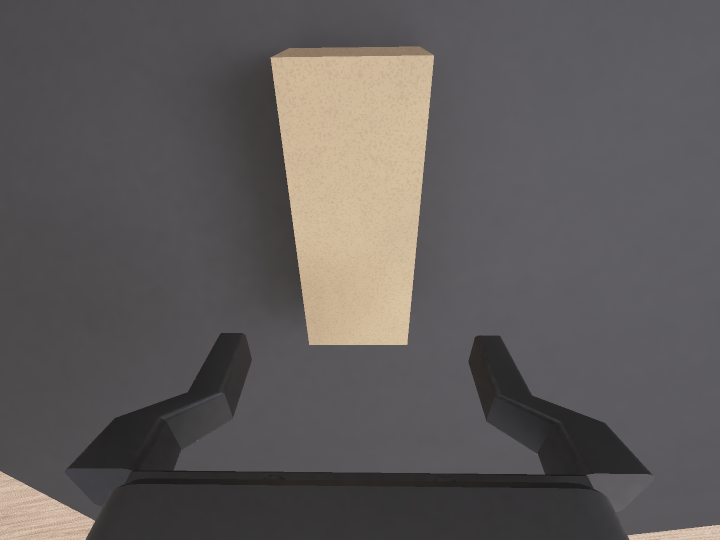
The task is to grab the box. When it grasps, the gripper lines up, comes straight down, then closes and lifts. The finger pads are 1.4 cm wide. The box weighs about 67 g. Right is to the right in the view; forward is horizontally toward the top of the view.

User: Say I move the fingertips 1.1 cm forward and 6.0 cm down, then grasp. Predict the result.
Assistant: It's held firmly, and lifts cleanly.

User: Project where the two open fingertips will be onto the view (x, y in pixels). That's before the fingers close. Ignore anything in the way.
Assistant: (277, 231) and (442, 233)

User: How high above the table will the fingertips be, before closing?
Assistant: 3.0 cm

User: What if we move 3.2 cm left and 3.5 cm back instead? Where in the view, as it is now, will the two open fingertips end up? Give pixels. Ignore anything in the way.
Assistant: (185, 409) and (375, 411)

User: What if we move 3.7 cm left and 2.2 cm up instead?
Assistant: (101, 404) and (360, 406)

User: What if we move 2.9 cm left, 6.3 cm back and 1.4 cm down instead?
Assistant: (218, 418) and (377, 419)

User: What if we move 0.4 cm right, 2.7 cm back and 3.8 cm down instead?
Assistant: (289, 327) and (450, 328)

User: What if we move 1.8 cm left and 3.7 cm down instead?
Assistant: (228, 280) and (406, 282)

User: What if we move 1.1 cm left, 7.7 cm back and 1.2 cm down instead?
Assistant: (260, 437) and (414, 439)

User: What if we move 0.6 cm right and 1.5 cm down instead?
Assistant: (275, 318) and (478, 320)
